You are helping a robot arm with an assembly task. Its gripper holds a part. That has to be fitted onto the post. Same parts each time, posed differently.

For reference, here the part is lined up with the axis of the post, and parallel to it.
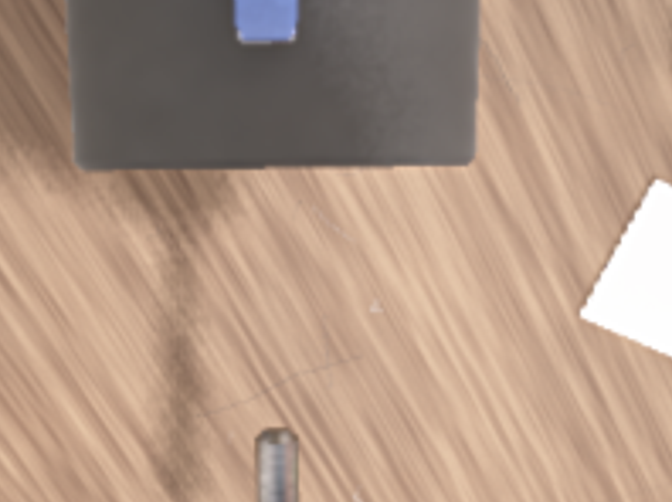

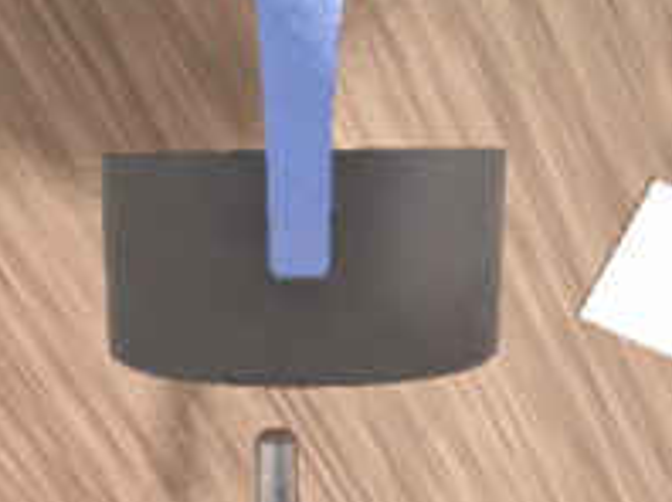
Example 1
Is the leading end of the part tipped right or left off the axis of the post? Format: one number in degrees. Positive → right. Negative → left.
0
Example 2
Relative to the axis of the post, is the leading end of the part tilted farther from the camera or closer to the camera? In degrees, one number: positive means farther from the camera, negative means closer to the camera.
0
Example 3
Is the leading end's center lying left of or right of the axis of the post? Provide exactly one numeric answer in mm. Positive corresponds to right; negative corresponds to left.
2.7
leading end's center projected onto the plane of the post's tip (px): [302, 432]

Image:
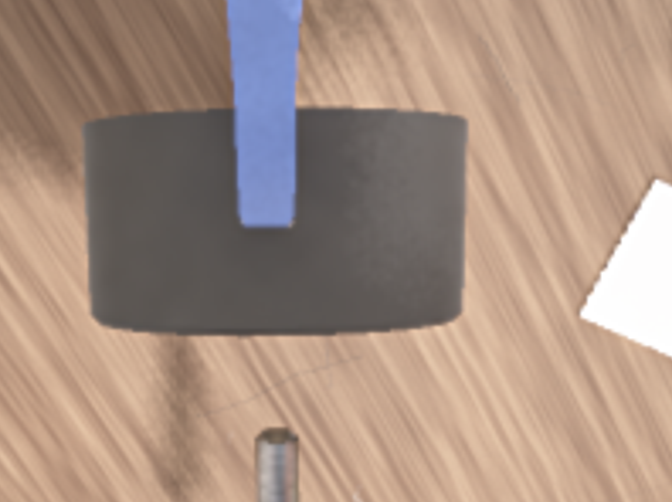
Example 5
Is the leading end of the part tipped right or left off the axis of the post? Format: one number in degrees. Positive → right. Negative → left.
0
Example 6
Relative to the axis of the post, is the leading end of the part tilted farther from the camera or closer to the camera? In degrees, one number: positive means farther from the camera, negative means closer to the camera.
-2
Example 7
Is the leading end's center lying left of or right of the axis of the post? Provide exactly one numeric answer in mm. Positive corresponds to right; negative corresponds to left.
0.1
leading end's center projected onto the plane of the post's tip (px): [277, 420]

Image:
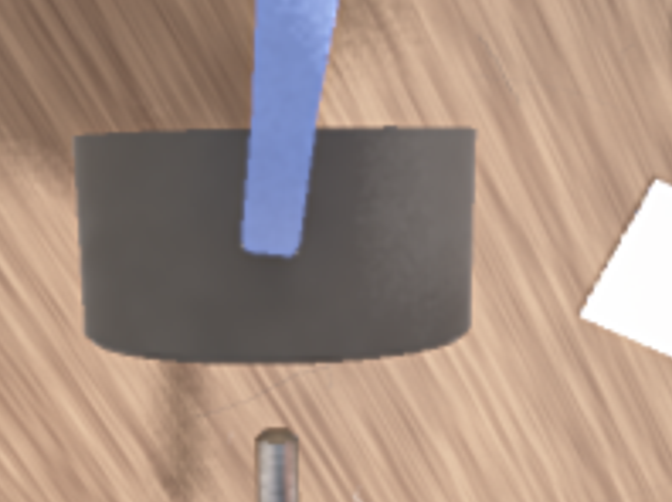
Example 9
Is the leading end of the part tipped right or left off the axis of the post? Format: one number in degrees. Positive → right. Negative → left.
0
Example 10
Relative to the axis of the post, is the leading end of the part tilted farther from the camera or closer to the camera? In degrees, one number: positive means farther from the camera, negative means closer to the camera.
0
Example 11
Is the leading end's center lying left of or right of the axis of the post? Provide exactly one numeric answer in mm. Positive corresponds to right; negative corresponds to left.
0.1
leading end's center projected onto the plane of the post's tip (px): [277, 429]

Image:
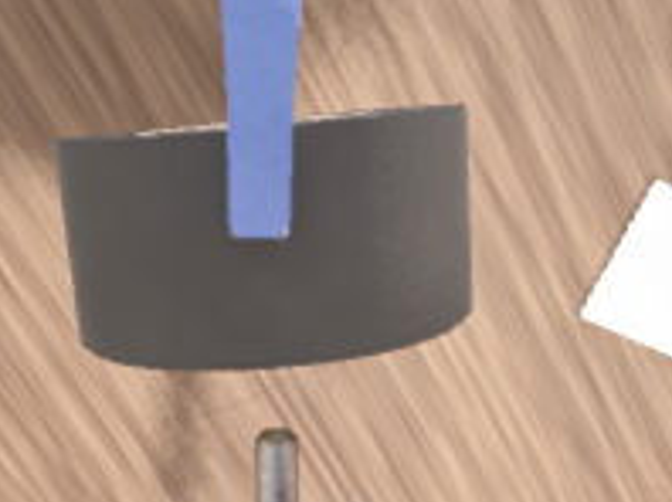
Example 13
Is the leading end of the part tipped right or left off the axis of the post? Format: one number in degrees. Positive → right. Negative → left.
4
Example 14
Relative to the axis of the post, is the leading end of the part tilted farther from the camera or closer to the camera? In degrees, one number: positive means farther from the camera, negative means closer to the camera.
3
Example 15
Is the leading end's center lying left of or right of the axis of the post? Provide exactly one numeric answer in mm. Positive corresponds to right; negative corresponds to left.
0.0
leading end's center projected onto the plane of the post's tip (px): [277, 434]

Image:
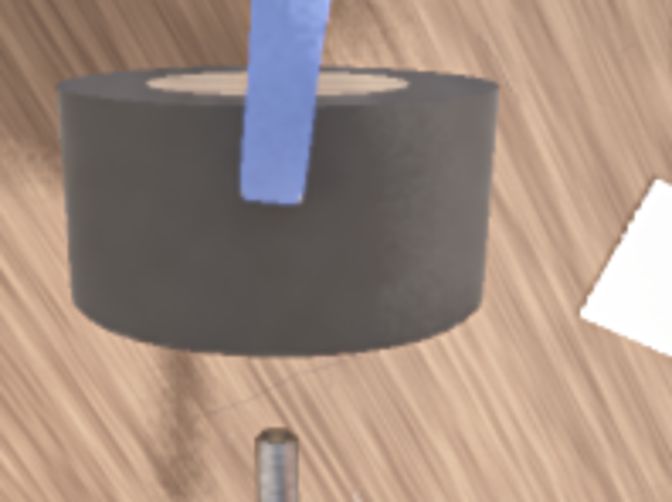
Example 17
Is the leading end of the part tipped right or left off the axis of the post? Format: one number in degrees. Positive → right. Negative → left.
-1
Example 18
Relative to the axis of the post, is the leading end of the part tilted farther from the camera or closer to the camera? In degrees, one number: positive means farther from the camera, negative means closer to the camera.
9
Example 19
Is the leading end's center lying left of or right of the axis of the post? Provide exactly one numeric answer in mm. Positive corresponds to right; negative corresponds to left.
0.1
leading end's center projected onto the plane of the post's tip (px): [278, 443]

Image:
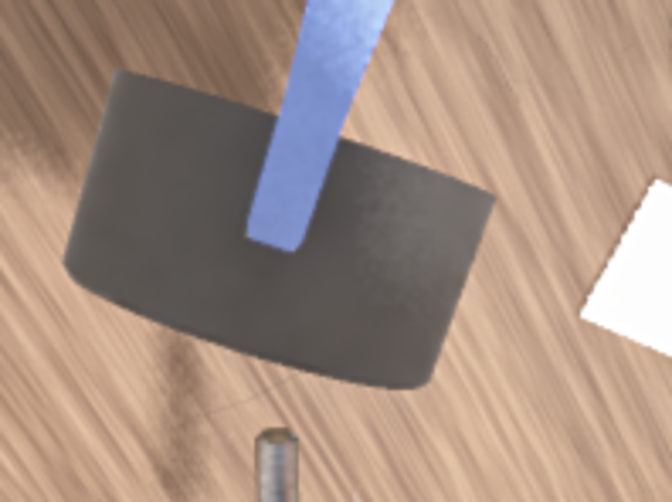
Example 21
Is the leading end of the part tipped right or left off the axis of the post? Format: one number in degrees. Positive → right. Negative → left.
-19
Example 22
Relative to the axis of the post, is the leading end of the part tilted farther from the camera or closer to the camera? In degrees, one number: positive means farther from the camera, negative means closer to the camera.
0
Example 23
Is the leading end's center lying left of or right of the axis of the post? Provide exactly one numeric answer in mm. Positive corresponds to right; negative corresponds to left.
-3.0
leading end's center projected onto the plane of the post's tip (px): [248, 429]

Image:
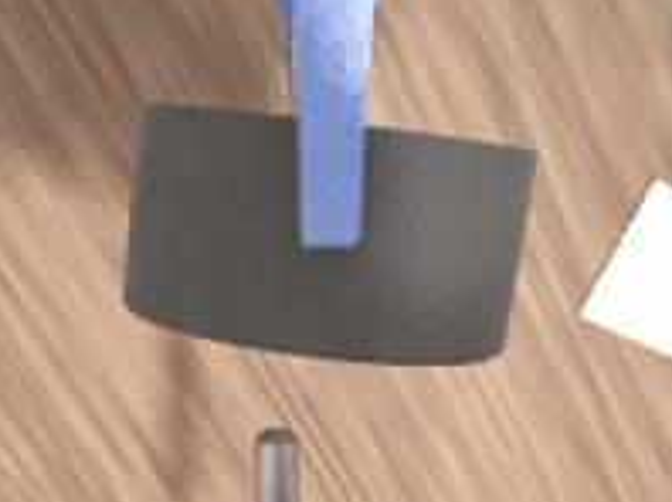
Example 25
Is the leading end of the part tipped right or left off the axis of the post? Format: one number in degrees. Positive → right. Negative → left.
-8
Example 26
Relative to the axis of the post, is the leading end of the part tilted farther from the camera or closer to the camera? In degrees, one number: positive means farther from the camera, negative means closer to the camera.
0
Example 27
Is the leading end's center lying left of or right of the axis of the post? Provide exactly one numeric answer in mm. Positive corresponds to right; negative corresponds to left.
3.7
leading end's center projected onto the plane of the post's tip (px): [312, 428]
